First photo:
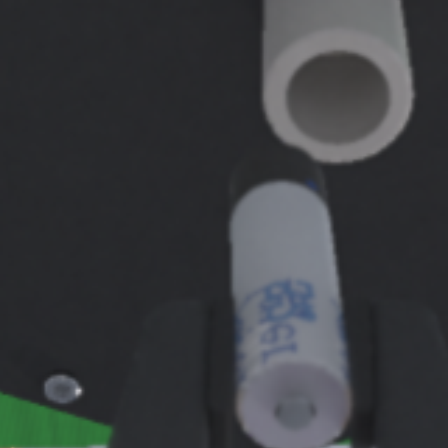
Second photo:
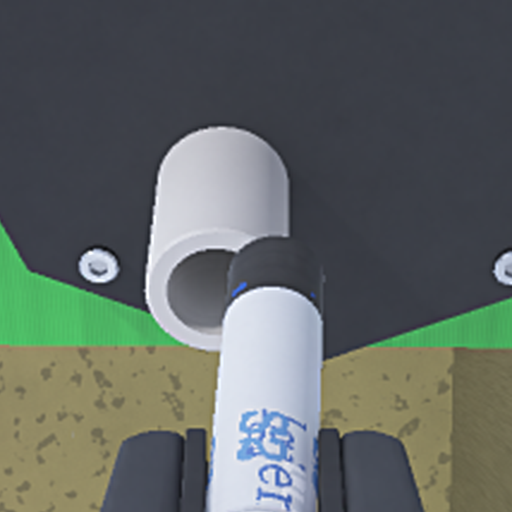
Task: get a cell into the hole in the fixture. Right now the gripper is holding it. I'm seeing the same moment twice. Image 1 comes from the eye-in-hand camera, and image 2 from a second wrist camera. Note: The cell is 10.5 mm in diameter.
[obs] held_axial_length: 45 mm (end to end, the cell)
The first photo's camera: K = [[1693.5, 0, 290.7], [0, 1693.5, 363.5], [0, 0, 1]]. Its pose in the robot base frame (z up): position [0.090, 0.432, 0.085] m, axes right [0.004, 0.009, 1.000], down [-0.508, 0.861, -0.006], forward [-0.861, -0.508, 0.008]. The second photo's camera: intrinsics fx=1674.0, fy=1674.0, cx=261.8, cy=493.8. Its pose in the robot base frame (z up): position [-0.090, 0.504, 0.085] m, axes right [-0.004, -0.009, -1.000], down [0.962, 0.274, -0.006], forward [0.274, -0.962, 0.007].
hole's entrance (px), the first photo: [338, 98]
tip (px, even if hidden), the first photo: [277, 183]
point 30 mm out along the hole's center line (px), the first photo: [347, 242]
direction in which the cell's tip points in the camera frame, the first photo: [-0.04, -0.55, 0.84]
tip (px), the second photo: [276, 273]
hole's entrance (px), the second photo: [217, 292]
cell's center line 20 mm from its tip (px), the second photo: [269, 386]
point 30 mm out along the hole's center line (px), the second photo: [208, 447]
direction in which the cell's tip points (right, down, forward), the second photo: [0.04, -0.67, 0.74]
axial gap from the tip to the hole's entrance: 7.0 mm
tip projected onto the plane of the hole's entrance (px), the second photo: [276, 241]
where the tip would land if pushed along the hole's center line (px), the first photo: [276, 152]

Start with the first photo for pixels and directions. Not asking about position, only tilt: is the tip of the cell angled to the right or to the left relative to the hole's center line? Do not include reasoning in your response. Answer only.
left

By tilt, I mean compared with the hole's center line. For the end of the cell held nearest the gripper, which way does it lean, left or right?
right

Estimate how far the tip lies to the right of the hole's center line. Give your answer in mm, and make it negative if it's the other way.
-7.2

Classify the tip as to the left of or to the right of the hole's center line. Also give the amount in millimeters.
7.2 mm left

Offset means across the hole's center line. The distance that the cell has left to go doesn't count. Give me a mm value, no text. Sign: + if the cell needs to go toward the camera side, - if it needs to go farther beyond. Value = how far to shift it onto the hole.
6.6

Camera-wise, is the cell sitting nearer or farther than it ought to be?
farther

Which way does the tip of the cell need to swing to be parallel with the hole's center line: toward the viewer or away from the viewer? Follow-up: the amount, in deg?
3.4° toward
